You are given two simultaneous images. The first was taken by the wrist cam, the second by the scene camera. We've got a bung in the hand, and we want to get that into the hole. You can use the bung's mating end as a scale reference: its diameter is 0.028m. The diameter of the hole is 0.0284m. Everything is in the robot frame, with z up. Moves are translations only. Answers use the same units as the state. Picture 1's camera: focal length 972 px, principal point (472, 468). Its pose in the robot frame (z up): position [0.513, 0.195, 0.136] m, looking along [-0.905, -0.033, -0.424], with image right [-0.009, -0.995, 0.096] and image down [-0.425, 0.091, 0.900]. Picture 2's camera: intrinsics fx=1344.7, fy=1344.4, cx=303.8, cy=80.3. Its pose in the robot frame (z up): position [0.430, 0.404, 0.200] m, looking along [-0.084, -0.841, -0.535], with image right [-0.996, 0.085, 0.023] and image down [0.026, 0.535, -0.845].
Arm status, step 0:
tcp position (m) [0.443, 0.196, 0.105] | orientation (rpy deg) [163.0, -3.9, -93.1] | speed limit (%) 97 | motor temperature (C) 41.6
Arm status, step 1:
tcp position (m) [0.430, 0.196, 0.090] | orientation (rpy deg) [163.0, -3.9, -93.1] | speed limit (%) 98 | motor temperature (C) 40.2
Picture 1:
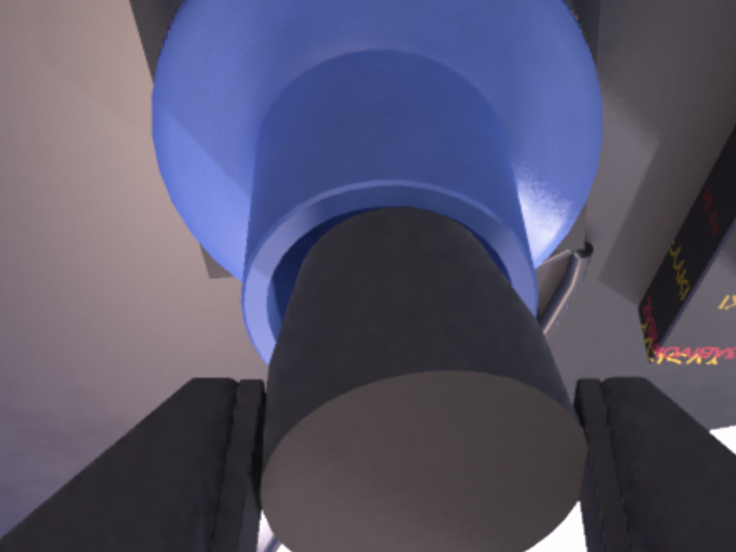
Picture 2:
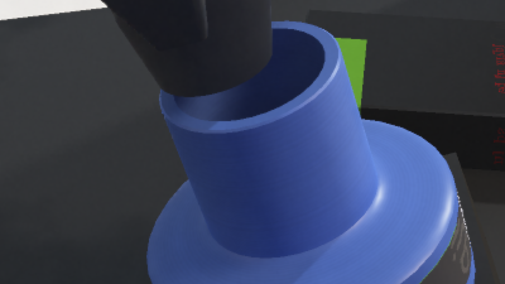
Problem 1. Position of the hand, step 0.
[0.443, 0.196, 0.105]

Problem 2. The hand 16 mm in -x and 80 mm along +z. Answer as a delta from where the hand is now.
[-0.016, 0.000, 0.080]

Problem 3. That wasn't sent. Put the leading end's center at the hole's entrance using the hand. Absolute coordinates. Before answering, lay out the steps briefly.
Now at [0.430, 0.196, 0.090]
Move by [-0.006, 0.001, -0.001]
x: 0.430 - 0.006 = 0.424
y: 0.196 + 0.001 = 0.197
z: 0.090 - 0.001 = 0.089
Final answer: [0.424, 0.197, 0.089]
